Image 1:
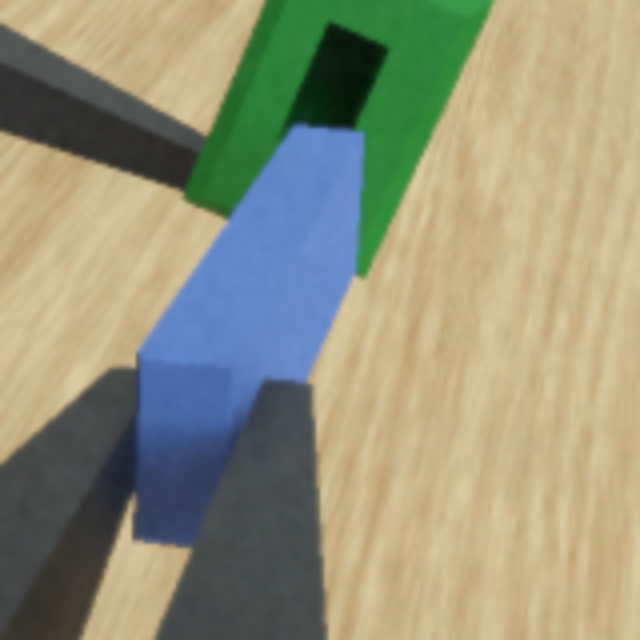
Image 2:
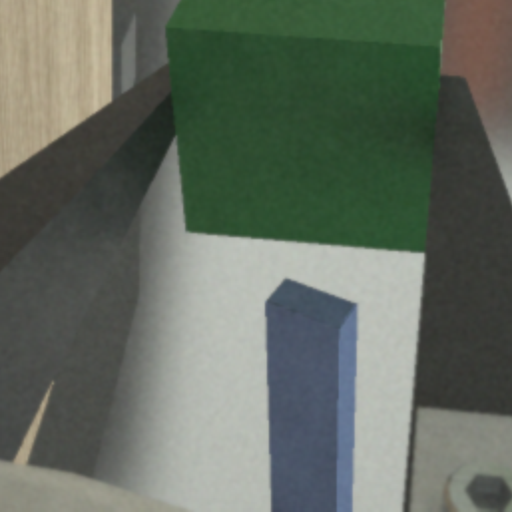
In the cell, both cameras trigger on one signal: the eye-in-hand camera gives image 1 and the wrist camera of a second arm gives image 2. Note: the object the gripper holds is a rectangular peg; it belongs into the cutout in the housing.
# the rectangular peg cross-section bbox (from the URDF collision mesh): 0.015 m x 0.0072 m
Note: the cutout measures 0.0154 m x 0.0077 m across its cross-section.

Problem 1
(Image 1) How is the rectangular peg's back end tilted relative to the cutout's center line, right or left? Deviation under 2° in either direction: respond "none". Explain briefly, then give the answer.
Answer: Tip at (325, 198)
50 mm back along its center line: (226, 376)
If it were straight, that would be at (263, 393)
The difference has a component of 40.5 px left
At about 12.68 px/mm, that's 40.5 / 12.68 = 3.2 mm
Its back end leans asin(3.2 / 50) = 4° that way, so its tip points right
Answer: left
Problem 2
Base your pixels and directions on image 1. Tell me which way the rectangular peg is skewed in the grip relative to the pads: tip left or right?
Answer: right
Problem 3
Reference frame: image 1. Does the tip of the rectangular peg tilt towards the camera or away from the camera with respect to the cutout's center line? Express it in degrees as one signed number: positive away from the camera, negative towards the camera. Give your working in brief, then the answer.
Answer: Tip at (325, 198)
50 mm back along its center line: (226, 376)
If it were straight, that would be at (263, 393)
The difference has a component of 2.9 px towards the camera
At about 11.54 px/mm, that's 2.9 / 11.54 = 0.3 mm
Its back end leans asin(0.3 / 50) = 0° that way
Answer: 0
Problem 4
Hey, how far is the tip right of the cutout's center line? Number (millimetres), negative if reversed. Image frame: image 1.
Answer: 2.9
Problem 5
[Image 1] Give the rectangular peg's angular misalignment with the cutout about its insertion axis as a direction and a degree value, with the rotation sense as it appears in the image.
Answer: anticlockwise 20 deg
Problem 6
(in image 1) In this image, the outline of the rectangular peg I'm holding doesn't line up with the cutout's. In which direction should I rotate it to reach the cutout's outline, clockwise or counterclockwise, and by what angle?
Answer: Clockwise, 20°.
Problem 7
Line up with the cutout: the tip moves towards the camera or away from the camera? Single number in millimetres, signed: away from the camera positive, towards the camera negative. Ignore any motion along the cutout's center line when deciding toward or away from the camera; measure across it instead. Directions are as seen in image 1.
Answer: -3.6
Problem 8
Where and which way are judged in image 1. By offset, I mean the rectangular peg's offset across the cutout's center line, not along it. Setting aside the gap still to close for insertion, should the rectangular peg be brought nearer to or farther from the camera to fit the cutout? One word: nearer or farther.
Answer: nearer
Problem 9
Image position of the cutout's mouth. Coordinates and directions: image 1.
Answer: (333, 94)
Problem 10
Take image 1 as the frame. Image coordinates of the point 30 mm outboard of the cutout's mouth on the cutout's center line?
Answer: (304, 171)
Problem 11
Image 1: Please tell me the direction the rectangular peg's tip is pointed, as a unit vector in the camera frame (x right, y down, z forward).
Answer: [0.15, -0.32, 0.94]
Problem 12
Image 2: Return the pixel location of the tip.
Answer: (311, 301)
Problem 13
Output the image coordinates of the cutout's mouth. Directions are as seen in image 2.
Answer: (327, 206)
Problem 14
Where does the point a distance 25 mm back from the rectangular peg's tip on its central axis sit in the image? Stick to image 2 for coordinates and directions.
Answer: (311, 402)
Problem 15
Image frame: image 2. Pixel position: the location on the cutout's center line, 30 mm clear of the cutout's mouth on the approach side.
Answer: (327, 336)
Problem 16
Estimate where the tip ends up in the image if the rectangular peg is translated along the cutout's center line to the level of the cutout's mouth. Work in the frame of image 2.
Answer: (309, 191)
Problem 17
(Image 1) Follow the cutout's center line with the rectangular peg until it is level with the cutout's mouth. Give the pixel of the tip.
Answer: (347, 131)
